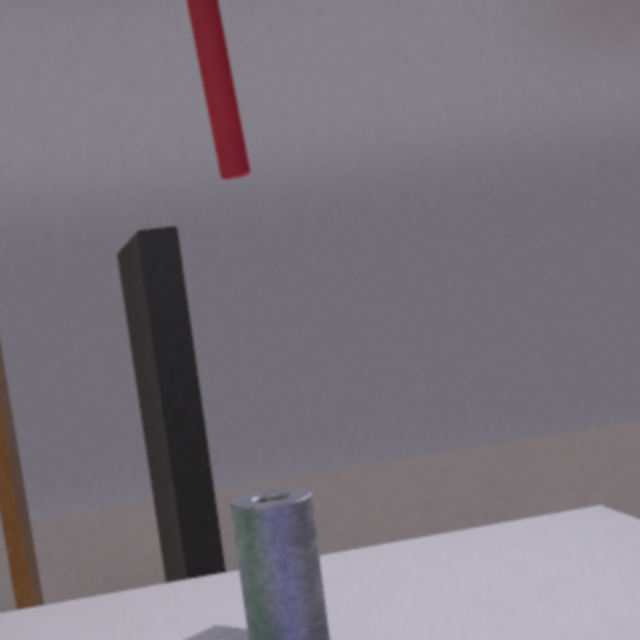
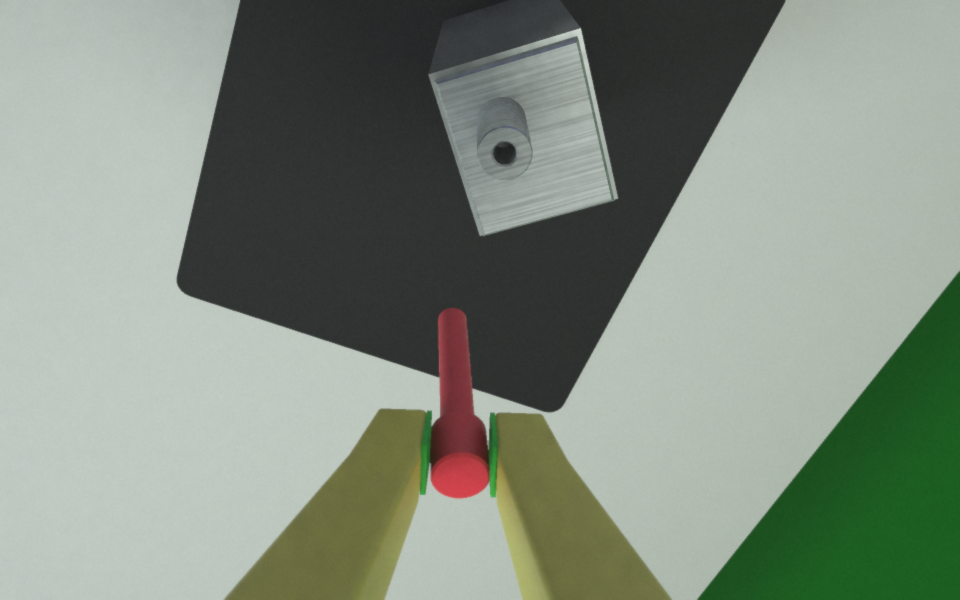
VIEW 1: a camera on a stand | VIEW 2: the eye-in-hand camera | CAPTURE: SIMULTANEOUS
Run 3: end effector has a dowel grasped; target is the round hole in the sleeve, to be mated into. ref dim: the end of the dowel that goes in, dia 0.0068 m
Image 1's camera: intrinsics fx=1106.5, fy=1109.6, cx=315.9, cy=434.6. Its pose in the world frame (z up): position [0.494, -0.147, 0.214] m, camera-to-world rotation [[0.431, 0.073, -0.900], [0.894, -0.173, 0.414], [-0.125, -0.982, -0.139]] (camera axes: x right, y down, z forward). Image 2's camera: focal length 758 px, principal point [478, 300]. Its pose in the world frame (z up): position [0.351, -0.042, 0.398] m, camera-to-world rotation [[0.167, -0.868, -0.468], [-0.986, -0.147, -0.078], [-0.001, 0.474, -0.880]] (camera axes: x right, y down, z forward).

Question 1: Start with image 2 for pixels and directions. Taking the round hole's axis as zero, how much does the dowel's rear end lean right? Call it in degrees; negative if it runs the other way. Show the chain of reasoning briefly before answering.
Leading end at [452, 319]
50 mm back along its center line: [459, 457]
If it were straight, that would be at [443, 454]
The difference has a component of 15.9 px right
At about 5.43 px/mm, that's 15.9 / 5.43 = 2.9 mm
Its rear end leans asin(2.9 / 50) = 3° that way, so its leading end points left
Answer: +3
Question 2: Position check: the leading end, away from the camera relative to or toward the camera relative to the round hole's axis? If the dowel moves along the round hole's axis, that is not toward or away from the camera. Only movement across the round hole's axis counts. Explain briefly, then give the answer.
Image 2: leading end at [452, 319], round hole at [504, 154]
Image 1: leading end at [236, 177], round hole at [270, 497]
Let g be the gap along the axis, d the offset away from image 2's camera, and s the offset to the right in image 2
s ≈ -14.5 mm
In image 2 it looks 37.8 mm out along the axis: 0.3 g + 0.95 d + 0.1 s = 37.8
In image 1 it looks 71.5 mm out along the axis: 0.98 g + 0.16 d - 0.1 s = 71.5
Solving: g = 68.3 mm, d = 19.8 mm
Answer: Away
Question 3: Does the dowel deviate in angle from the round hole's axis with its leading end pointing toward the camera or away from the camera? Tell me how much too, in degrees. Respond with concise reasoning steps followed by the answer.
If it were straight, the dowel would be seen about 30° from end-on
It's seen about 31° from end-on
Its rear end leans 31 - 30 = 1° away from the camera, so its leading end points toward the camera
Answer: Toward, 1°
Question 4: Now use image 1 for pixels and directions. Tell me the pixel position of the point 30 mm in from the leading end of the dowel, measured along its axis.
[209, 38]
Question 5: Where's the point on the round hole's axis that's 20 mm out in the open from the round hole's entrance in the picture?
[257, 403]
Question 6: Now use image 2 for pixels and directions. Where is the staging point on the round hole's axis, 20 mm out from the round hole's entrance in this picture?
[506, 175]
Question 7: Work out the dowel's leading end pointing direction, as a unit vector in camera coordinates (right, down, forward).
[-0.06, -0.49, 0.87]
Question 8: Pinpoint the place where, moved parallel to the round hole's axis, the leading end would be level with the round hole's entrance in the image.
[459, 214]
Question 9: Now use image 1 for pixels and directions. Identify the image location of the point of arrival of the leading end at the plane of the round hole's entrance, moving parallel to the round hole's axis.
[275, 476]
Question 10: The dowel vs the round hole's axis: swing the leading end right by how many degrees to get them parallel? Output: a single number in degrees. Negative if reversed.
-3
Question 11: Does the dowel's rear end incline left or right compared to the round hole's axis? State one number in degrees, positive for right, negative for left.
-3
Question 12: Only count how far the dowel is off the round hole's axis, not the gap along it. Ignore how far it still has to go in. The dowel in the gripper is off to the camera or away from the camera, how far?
Away from the camera, 24.4 mm.
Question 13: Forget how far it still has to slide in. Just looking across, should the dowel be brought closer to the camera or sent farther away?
closer
